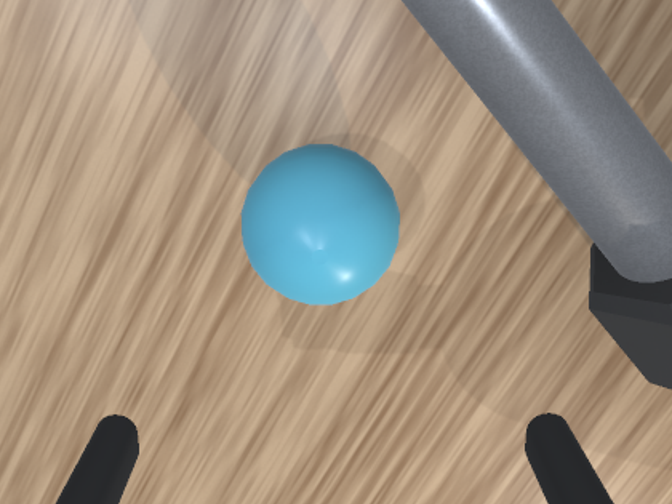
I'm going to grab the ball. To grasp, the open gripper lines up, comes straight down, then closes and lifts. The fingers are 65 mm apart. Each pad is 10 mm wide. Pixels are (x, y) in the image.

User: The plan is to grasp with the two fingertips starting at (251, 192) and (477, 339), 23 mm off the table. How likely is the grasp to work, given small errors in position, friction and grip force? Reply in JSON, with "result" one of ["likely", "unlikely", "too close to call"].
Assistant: {"result": "too close to call"}
